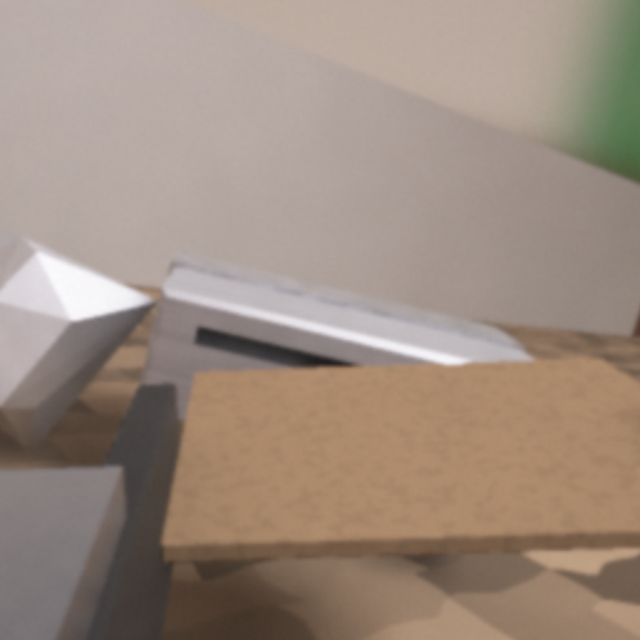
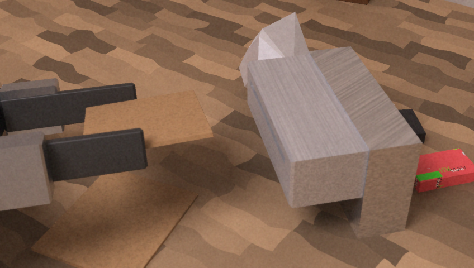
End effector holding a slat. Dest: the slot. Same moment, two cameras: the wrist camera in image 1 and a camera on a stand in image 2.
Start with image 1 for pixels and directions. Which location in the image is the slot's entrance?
(357, 373)
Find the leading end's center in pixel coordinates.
(396, 370)
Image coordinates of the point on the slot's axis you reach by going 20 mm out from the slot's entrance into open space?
(373, 401)
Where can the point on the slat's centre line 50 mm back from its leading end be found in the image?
(484, 509)
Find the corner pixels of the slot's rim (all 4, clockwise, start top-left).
(197, 325), (520, 403), (515, 421), (193, 344)
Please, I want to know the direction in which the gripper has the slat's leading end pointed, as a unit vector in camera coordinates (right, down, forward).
[0.01, -0.20, 0.98]
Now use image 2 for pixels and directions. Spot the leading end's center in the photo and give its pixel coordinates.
(202, 110)
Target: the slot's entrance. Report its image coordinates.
(266, 118)
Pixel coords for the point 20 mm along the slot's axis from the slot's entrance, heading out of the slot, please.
(226, 123)
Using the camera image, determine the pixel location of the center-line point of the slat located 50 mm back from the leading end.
(99, 128)
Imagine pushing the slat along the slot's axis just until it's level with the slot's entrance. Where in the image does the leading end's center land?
(266, 102)
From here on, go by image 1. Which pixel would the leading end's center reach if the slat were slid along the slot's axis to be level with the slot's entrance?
(366, 331)
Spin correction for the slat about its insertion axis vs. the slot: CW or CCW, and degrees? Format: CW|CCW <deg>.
CW 16
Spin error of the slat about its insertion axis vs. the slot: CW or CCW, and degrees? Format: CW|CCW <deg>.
CCW 16
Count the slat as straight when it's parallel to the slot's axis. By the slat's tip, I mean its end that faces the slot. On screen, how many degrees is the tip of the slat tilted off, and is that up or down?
3°, up
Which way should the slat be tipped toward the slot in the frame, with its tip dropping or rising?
dropping
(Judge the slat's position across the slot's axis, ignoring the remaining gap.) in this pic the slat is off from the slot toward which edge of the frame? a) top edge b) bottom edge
a
